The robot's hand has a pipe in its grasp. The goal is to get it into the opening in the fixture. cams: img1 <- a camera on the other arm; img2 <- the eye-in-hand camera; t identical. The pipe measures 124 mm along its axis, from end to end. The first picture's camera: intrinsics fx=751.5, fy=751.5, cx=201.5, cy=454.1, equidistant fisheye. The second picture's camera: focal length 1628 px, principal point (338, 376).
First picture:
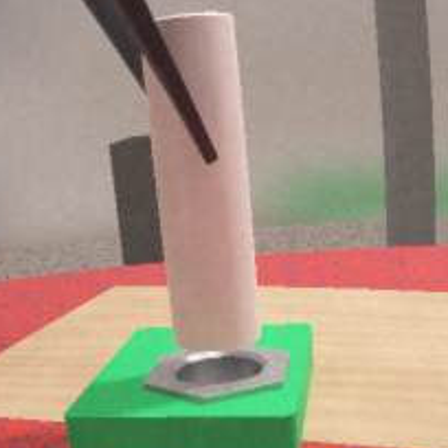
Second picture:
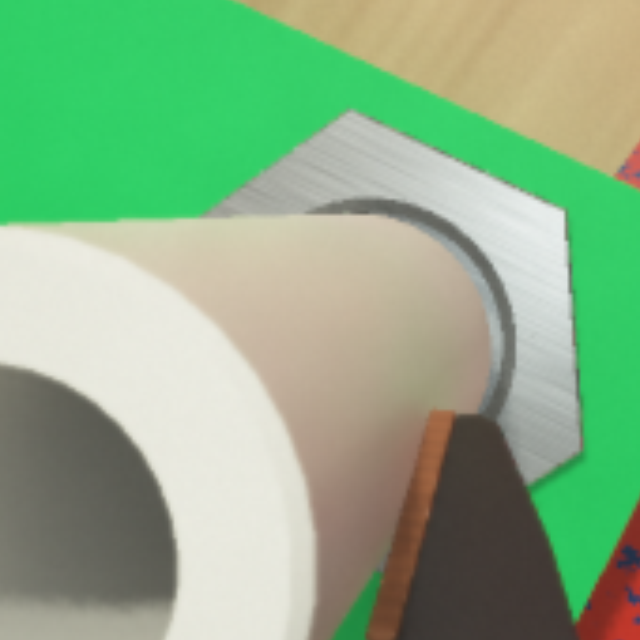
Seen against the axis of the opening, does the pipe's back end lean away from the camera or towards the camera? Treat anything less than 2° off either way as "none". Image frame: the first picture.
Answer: none
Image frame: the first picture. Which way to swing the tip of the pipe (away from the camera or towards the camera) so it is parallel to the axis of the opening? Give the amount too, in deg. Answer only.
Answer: 0°
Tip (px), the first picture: (217, 337)
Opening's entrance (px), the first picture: (218, 366)
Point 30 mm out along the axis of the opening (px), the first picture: (212, 294)
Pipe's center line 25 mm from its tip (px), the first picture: (211, 276)
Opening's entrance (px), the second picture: (368, 345)
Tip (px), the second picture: (355, 349)
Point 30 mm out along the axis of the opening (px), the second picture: (332, 367)
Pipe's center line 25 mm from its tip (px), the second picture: (320, 369)
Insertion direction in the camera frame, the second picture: [0.16, -0.10, 0.98]
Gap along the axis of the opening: 12 mm
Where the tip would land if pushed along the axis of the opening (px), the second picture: (368, 342)
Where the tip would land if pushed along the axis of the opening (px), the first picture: (219, 366)
